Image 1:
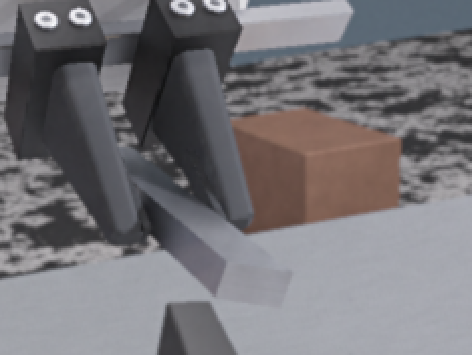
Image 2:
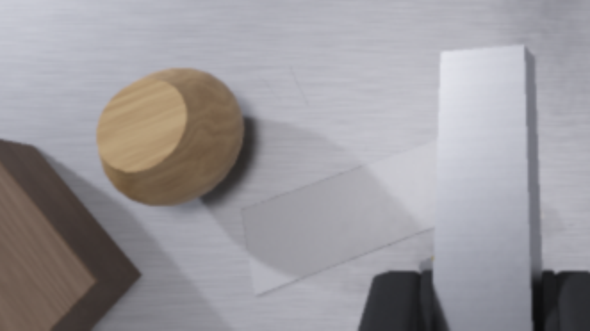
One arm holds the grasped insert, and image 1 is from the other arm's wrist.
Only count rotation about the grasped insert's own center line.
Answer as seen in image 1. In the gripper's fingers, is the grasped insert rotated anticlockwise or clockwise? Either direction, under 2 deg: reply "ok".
Clockwise
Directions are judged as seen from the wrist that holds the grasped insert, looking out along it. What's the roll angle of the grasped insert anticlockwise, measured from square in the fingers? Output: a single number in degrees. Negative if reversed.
17
